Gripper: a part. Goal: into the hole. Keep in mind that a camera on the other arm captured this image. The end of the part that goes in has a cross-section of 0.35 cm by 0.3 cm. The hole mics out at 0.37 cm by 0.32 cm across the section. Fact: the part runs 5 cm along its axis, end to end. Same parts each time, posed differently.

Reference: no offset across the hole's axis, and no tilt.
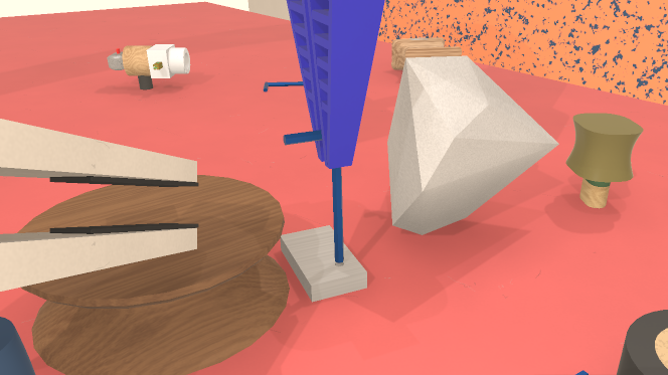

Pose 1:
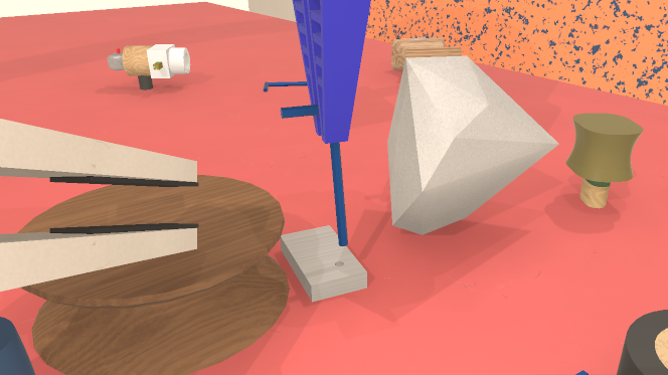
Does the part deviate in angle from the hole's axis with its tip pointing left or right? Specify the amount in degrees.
right, 3 degrees
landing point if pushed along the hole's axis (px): (344, 262)
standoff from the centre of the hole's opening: 7 mm

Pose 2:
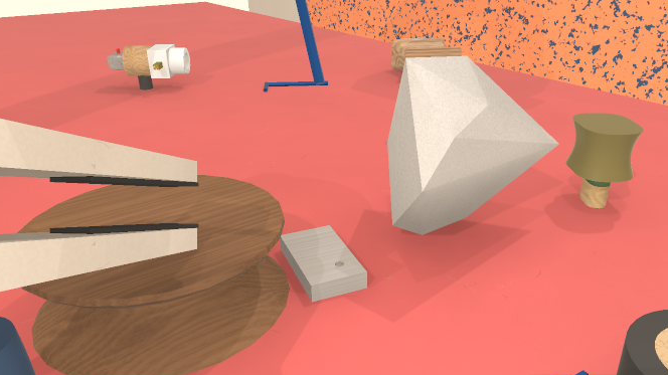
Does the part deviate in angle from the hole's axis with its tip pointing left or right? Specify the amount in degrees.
right, 11 degrees
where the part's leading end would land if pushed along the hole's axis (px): (327, 260)
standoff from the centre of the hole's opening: 65 mm

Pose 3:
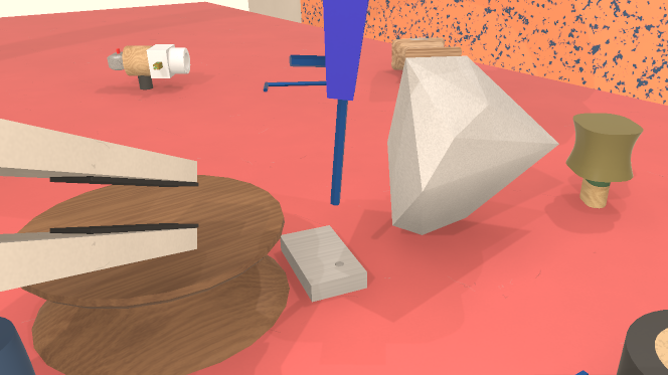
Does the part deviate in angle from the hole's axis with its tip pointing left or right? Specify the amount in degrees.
left, 5 degrees
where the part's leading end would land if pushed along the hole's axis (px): (336, 264)
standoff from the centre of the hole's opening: 24 mm

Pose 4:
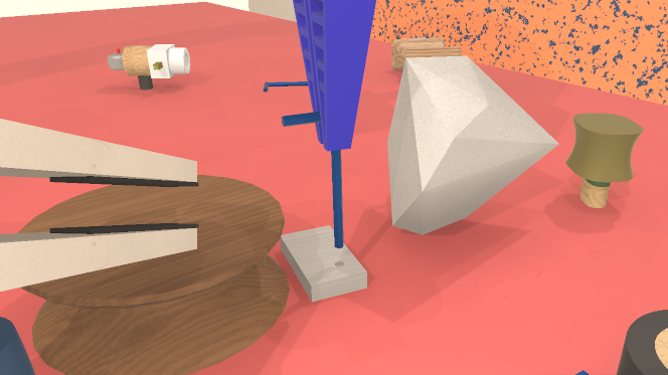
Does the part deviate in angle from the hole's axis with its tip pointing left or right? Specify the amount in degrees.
0 degrees
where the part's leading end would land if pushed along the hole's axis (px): (339, 263)
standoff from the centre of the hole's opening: 7 mm

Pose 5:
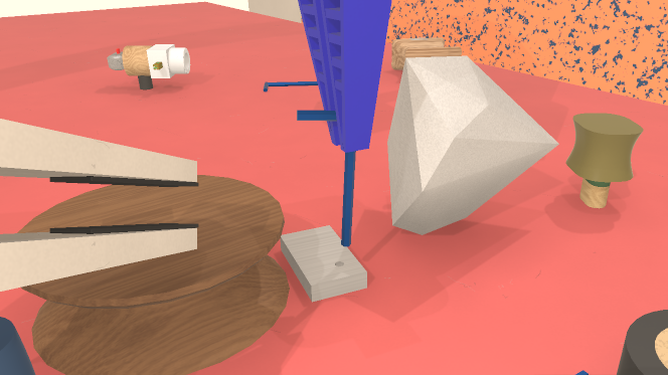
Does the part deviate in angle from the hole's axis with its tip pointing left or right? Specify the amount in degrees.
left, 3 degrees
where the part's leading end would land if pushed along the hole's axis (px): (346, 265)
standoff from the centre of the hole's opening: 9 mm

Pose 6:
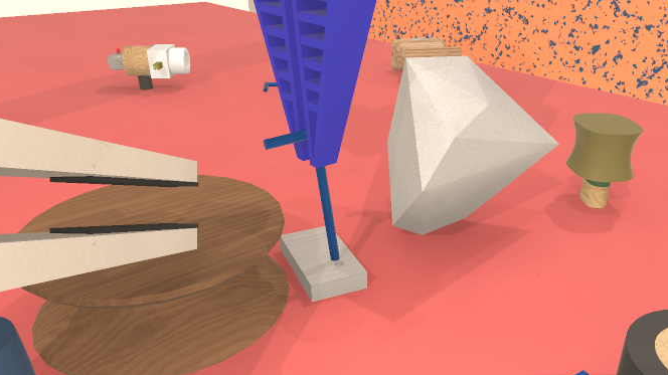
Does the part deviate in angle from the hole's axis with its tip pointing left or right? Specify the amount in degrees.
right, 6 degrees
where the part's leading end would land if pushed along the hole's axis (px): (335, 260)
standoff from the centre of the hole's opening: 1 mm

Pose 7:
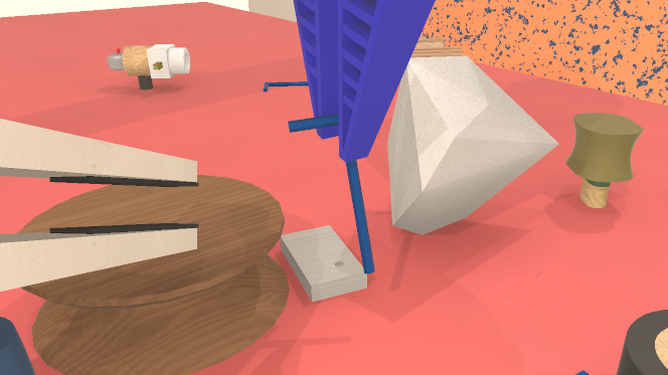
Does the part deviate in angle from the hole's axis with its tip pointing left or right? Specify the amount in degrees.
right, 9 degrees
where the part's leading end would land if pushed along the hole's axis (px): (369, 305)
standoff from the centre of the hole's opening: 12 mm
